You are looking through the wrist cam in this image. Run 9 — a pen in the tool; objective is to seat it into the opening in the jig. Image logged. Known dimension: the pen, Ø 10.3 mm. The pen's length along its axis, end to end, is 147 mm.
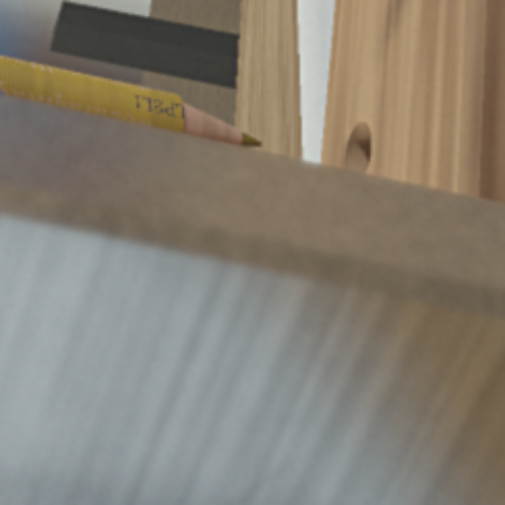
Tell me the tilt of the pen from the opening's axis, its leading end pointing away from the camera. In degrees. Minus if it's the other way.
13
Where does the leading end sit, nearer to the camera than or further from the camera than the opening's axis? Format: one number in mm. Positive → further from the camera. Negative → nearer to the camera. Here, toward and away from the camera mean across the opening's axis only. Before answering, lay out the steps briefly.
Leading end at (260, 144), opening at (355, 153)
Gap along the axis ≈ 14.8 mm
Pushed straight in, it lands at (352, 163)
Its miss has a component of 1.6 px further from the camera
Scale that way ≈ 2.53 px/mm
Offset = 1.6 / 2.53 = 0.6 mm
Answer: 0.6
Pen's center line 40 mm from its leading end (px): (32, 94)
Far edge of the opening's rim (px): (342, 150)
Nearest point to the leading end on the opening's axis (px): (262, 133)
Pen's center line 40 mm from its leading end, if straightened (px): (24, 93)
